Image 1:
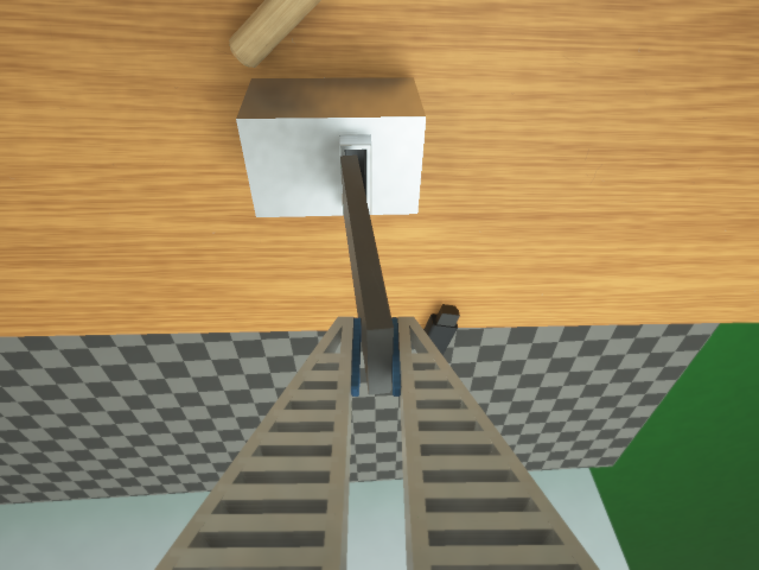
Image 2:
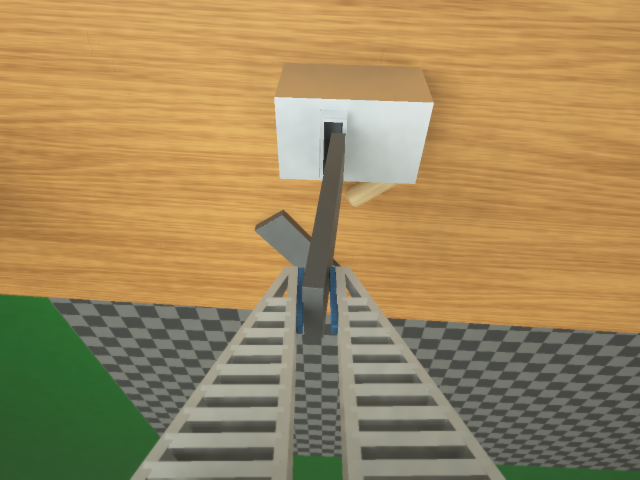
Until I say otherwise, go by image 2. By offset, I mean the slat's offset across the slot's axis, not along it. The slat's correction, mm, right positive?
-2.8 mm

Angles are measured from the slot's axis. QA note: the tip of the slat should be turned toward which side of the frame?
Left

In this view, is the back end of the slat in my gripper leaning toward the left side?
Yes

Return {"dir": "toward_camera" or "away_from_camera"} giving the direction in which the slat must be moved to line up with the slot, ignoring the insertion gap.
{"dir": "toward_camera"}
